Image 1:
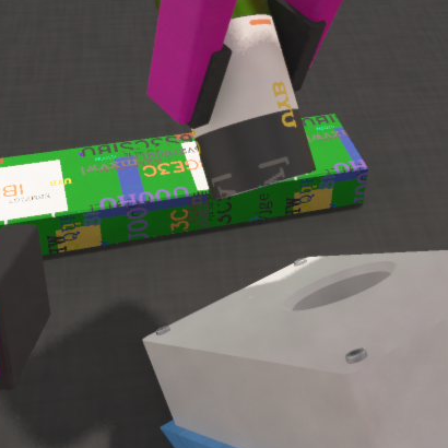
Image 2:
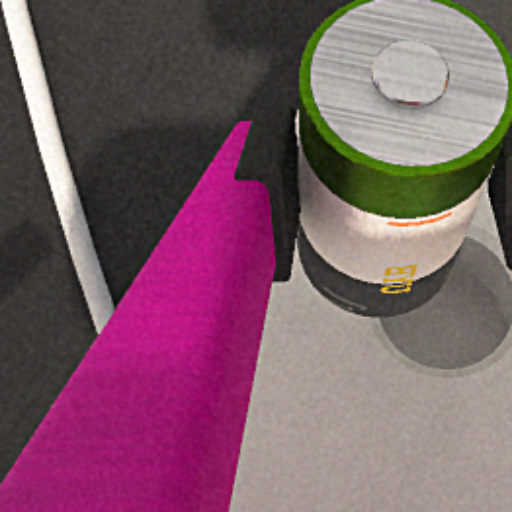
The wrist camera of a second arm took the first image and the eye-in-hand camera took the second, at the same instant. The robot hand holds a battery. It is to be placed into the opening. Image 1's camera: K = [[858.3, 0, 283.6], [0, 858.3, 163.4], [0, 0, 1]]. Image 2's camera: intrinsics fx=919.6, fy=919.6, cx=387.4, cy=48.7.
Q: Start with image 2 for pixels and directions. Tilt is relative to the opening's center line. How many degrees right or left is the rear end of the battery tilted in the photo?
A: 7° right.
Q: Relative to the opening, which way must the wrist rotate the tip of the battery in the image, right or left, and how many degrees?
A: Right, 7 degrees
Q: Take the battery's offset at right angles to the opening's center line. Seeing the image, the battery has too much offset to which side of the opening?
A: The left
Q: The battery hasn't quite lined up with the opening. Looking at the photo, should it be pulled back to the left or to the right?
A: It should be pulled back to the right.
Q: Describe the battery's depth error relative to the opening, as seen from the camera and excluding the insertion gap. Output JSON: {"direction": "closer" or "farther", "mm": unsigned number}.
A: {"direction": "closer", "mm": 0.8}
